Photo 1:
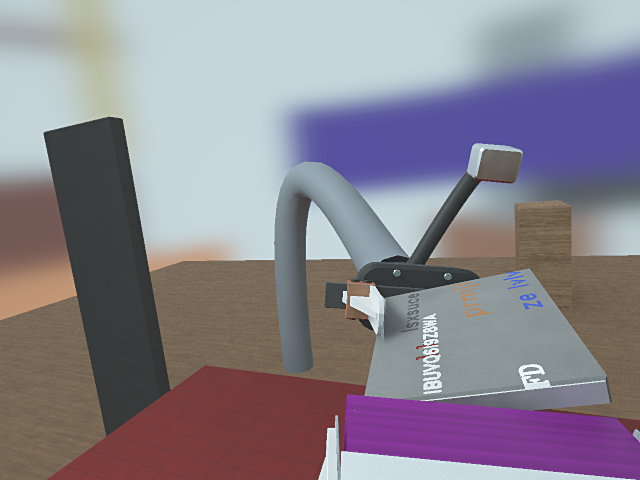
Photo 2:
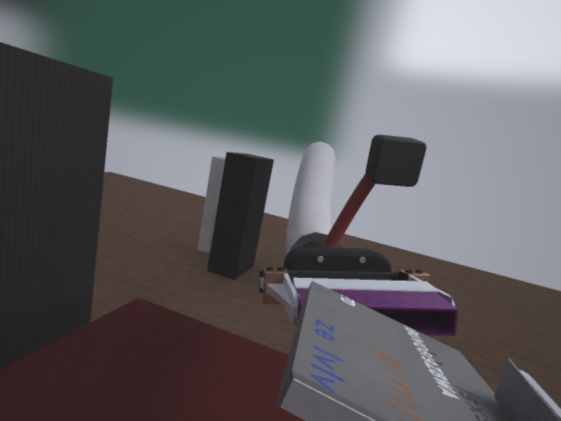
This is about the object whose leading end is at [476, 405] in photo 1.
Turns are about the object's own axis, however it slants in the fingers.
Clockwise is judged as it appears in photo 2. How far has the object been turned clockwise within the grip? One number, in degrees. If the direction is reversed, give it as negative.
22
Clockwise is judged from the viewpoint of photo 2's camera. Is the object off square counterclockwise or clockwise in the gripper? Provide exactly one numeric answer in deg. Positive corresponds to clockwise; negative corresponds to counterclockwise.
22
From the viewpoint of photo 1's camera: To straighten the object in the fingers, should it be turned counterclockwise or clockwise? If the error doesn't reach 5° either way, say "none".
Clockwise
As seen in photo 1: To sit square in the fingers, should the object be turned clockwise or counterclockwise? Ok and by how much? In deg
Clockwise, 22°
